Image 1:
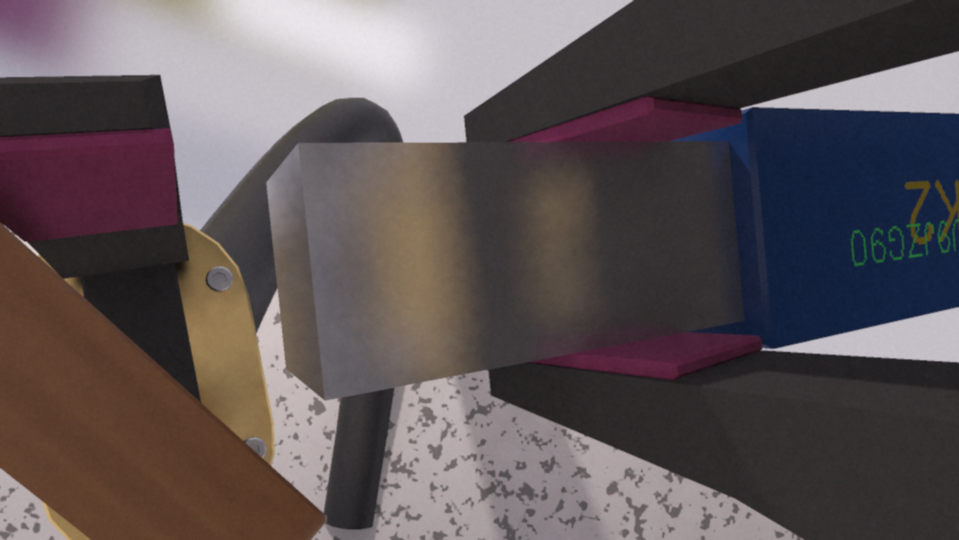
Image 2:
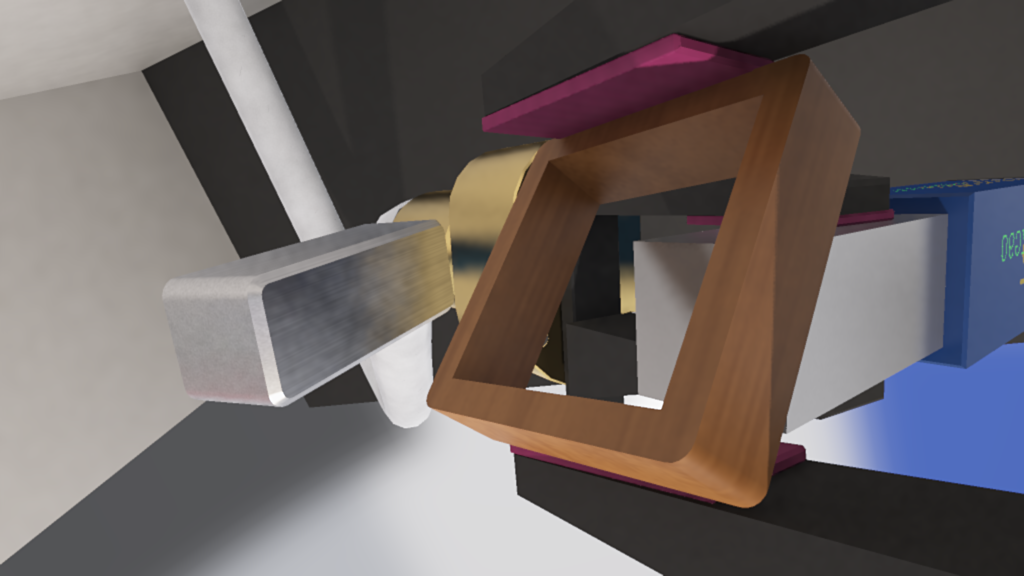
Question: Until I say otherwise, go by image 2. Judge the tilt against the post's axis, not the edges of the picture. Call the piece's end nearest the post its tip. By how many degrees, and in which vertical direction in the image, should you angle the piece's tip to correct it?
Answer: 37° up
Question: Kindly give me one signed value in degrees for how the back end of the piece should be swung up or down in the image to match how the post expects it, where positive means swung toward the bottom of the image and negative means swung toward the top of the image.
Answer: +37°
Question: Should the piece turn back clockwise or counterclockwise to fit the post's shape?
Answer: clockwise
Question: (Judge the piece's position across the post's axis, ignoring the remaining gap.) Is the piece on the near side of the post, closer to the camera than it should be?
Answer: Yes
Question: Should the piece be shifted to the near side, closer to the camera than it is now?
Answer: No
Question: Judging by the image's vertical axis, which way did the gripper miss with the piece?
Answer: Up
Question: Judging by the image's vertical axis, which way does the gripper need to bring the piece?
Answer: Down
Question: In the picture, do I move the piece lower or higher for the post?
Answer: Move it lower in the picture.
